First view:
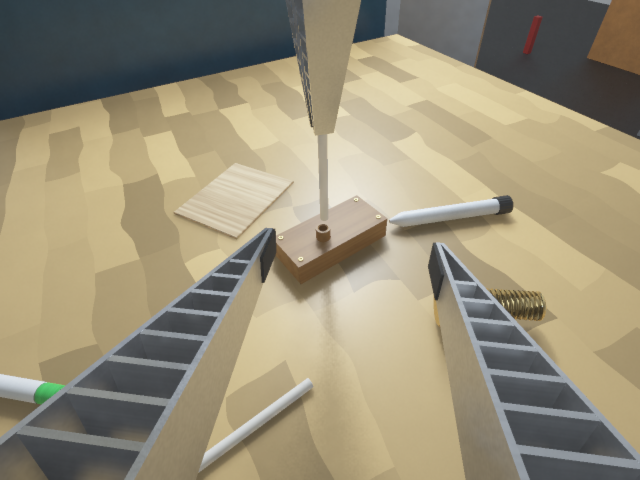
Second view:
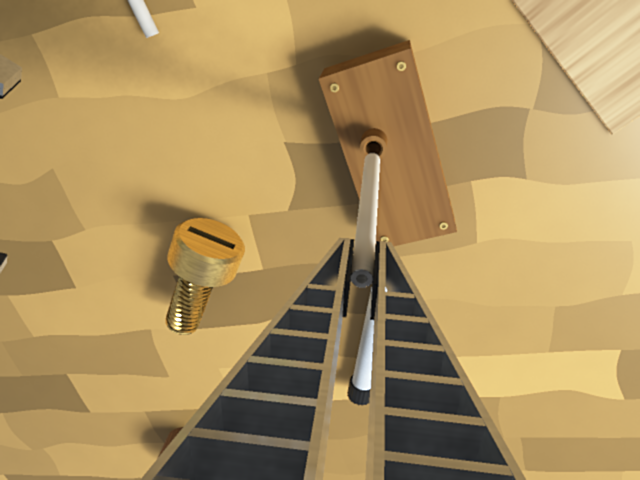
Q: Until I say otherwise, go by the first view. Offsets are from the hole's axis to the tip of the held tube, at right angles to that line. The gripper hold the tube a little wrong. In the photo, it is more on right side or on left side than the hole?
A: Right side
